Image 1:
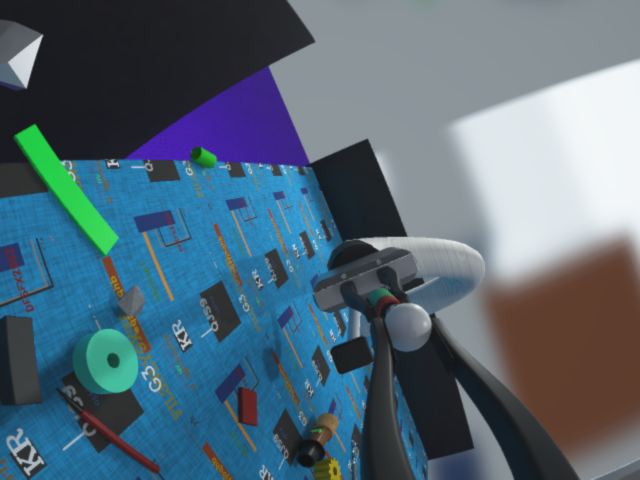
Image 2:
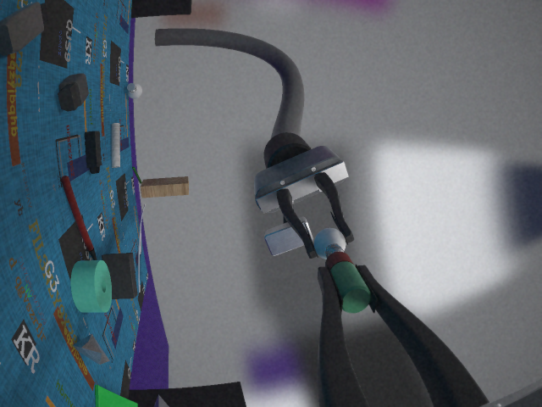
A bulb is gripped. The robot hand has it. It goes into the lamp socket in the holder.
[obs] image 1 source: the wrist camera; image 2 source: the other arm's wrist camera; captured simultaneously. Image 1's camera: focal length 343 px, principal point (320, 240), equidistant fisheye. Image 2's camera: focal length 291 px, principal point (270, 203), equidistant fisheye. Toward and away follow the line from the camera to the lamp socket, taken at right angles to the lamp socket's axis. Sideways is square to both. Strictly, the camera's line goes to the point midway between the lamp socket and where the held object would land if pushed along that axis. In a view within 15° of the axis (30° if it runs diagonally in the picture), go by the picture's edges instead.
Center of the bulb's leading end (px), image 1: (396, 314)
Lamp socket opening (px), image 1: (391, 313)
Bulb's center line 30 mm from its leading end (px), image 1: (409, 329)
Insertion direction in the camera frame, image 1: [0.02, -0.02, 1.00]
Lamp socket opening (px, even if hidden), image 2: (337, 263)
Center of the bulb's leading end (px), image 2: (337, 259)
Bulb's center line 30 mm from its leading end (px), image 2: (328, 241)
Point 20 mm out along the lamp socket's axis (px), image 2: (331, 250)
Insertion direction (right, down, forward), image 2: [0.00, 0.24, -0.97]
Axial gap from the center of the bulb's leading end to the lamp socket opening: 7 mm
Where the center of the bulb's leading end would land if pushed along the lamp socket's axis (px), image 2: (340, 264)
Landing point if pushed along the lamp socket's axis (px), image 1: (393, 311)
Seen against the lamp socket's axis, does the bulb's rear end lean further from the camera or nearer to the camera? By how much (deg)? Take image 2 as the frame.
0°
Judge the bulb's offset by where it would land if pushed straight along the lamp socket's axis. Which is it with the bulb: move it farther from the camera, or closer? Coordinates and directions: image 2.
Move it closer to the camera, 1 mm.
